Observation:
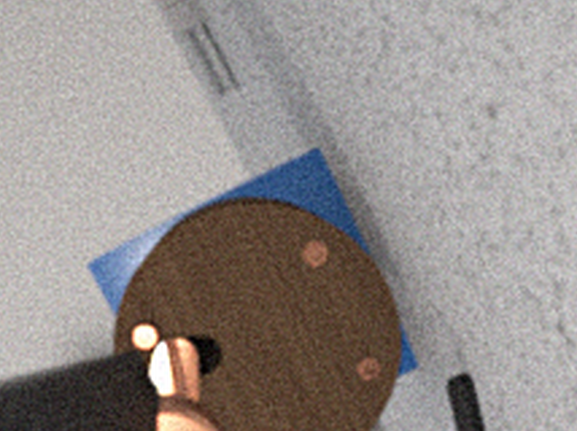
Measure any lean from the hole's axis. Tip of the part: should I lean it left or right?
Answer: Right.

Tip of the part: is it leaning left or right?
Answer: Left.

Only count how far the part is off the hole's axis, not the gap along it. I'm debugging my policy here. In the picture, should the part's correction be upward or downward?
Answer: Downward

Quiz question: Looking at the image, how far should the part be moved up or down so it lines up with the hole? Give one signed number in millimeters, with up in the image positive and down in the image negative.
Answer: -2 mm

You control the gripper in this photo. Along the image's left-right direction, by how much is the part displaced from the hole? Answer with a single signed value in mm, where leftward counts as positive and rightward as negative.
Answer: +5 mm
